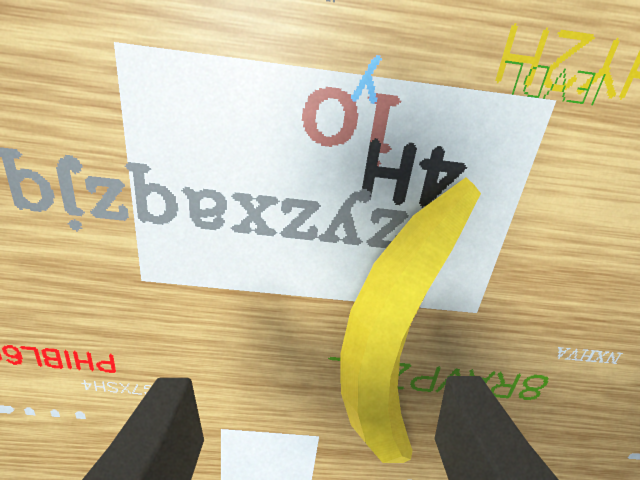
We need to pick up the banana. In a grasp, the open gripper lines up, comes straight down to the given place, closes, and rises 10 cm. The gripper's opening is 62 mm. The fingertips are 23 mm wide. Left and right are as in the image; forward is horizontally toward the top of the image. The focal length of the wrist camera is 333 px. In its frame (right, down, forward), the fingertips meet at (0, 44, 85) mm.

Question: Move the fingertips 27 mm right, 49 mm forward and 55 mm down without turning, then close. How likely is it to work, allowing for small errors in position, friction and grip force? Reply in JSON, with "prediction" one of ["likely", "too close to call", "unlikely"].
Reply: {"prediction": "unlikely"}

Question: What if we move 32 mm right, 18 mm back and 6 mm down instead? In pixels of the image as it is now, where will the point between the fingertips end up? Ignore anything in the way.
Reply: (428, 433)
